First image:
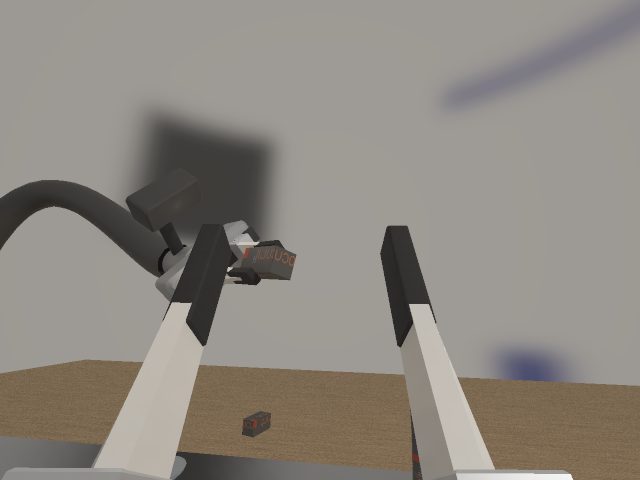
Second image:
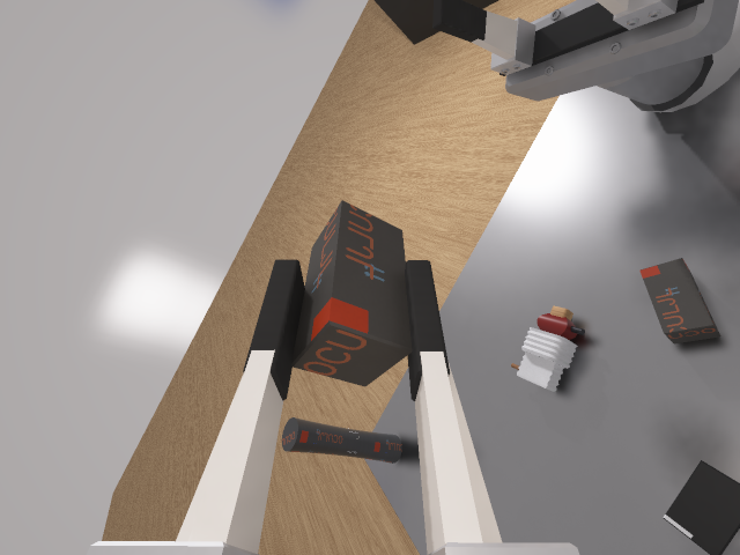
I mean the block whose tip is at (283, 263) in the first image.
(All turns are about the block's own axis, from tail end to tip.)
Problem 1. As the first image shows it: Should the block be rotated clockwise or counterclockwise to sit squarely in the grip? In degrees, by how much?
30.7° clockwise
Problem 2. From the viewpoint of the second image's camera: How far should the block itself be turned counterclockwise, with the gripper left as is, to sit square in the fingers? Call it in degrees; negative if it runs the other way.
30.7
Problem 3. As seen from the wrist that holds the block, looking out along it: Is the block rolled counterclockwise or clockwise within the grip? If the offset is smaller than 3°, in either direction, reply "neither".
Clockwise
